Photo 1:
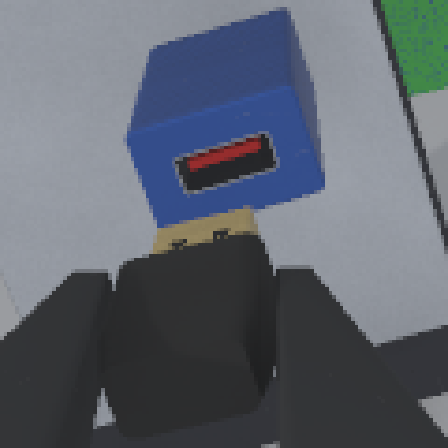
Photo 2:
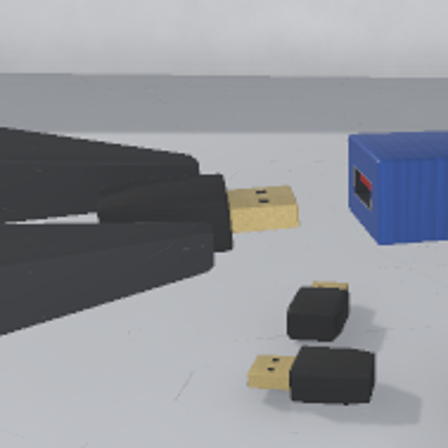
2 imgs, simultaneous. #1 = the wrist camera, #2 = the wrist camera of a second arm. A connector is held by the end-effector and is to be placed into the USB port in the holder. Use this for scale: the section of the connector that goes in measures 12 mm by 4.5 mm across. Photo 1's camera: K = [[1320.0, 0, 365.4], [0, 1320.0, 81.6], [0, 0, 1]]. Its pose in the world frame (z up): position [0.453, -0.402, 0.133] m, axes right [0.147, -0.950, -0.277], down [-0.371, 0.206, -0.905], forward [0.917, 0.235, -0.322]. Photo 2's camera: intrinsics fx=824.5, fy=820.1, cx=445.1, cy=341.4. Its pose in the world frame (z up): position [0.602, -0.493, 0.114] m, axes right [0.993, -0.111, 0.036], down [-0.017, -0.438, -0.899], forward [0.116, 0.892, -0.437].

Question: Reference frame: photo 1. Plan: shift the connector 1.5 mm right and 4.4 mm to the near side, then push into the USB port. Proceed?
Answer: Not yet. Swing the connector's back end 2 degrees right and 3 degrees to the near side, pivoting on its tip. Then make that move, and guide it straight in.

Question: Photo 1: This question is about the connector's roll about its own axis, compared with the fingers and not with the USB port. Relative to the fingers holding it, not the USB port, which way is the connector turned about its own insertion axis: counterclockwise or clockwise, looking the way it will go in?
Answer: Counterclockwise

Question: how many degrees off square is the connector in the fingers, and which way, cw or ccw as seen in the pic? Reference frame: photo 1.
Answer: 16° ccw

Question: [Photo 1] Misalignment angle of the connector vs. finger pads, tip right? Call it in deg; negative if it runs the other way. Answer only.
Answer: 3

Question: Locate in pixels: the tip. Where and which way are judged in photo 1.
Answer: [208, 232]

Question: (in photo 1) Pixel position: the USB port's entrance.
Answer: [226, 163]

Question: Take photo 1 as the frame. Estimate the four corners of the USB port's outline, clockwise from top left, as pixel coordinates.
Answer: [174, 160], [266, 133], [277, 166], [187, 193]

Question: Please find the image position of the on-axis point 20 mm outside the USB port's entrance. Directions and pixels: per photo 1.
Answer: [221, 227]

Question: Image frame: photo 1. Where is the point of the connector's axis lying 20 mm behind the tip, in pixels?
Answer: [193, 319]

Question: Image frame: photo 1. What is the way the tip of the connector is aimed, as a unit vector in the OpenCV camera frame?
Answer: [-0.03, -0.37, 0.93]

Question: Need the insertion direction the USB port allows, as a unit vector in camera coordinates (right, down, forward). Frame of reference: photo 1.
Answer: [-0.07, -0.31, 0.95]

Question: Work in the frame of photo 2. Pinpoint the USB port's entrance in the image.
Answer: [362, 187]

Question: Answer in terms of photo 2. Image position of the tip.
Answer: [294, 205]

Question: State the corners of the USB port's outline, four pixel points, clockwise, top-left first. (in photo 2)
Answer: [354, 166], [371, 183], [371, 210], [354, 192]

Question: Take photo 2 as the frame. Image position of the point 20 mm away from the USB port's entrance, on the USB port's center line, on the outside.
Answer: [253, 194]

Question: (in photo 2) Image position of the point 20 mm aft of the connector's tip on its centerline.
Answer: [183, 214]

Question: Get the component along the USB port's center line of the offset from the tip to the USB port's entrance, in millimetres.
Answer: 12.1

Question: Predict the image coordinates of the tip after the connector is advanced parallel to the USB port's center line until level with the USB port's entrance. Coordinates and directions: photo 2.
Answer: [358, 201]

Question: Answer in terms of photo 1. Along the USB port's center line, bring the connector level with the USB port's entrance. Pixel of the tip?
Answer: [212, 193]

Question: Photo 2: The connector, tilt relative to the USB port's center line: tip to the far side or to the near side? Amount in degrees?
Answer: 4 degrees to the near side

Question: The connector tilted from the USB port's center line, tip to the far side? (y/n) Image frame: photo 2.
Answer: No

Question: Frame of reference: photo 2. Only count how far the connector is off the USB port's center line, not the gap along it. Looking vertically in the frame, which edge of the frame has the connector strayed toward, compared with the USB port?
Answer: The bottom edge

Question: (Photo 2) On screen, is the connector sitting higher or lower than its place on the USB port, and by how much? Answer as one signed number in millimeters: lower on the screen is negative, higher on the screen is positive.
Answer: -2.5 mm

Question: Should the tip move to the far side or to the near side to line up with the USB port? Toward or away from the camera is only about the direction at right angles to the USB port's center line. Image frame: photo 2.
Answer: Near side

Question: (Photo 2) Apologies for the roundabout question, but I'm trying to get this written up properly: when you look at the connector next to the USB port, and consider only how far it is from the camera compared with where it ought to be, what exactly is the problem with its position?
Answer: It's too far from the camera
